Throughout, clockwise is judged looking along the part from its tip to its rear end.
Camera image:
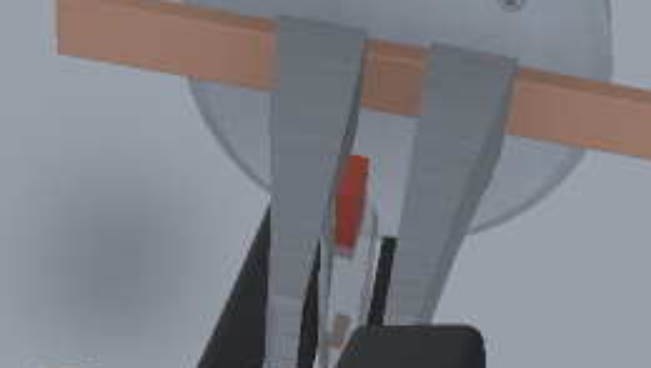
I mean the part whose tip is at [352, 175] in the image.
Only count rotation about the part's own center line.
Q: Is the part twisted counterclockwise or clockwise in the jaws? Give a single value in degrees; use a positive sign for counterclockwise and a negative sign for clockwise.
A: -6

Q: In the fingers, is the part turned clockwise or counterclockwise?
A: clockwise

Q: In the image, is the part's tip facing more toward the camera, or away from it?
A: toward
